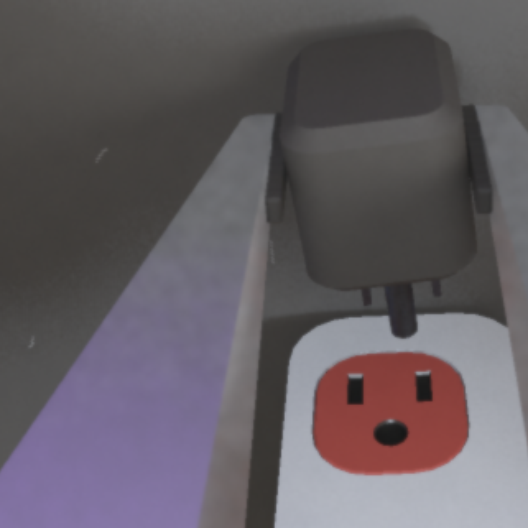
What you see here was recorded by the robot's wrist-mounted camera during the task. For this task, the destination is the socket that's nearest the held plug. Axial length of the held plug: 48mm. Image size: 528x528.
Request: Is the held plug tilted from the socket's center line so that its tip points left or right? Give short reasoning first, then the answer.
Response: Tip at [403, 309]
30 mm back along its center line: [382, 168]
If it were straight, that would be at [399, 168]
The difference has a component of 17.2 px left
At about 6.0 px/mm, that's 17.2 / 6.0 = 2.9 mm
Its tail end leans asin(2.9 / 30) = 6° that way, so its tip points right
Final answer: right

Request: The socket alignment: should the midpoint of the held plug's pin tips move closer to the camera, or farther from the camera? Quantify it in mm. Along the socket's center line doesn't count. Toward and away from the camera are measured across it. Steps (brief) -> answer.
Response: Tip at [403, 309], socket at [390, 408]
Gap along the axis ≈ 17.2 mm
Pushed straight in, it lands at [405, 381]
Its miss has a component of 25.5 px farther from the camera
Scale that way ≈ 3.95 px/mm
Offset = 25.5 / 3.95 = 6.5 mm
Final answer: closer, 6.5 mm

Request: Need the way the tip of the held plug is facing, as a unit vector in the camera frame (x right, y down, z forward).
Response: [0.12, 0.88, 0.45]
